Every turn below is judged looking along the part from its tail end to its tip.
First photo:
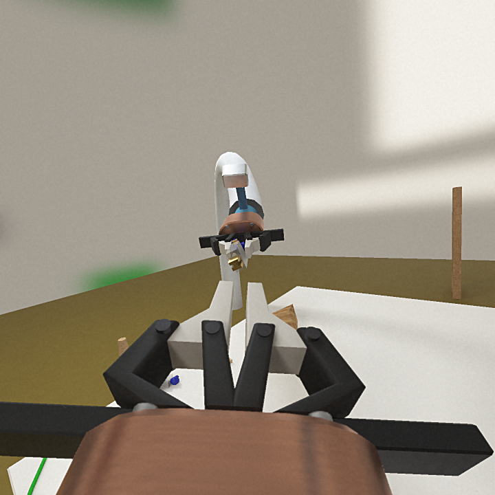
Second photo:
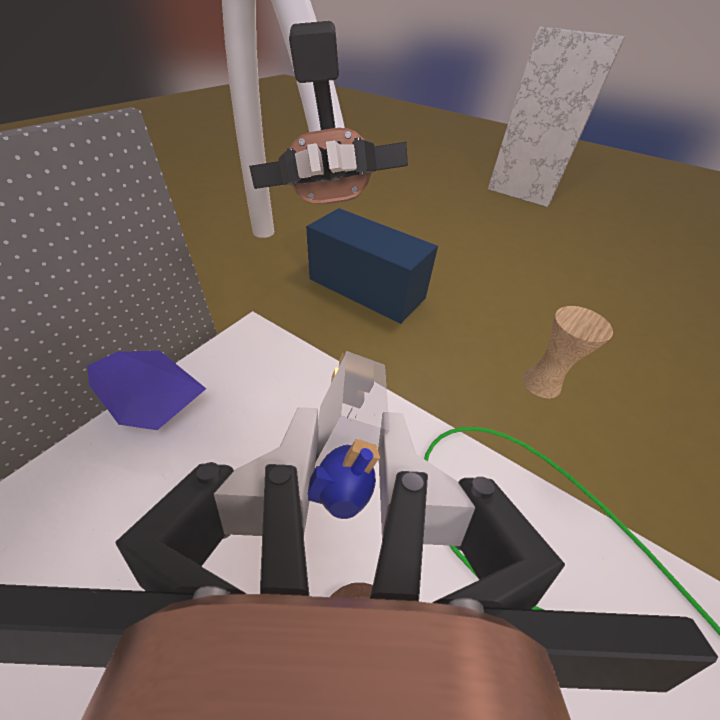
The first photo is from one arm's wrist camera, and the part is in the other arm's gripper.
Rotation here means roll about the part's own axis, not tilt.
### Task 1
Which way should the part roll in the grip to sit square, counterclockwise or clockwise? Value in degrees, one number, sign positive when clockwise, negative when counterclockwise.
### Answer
-20

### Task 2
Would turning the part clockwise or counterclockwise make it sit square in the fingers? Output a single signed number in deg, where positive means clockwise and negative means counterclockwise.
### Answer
-20

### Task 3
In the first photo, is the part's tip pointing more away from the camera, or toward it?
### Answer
Toward
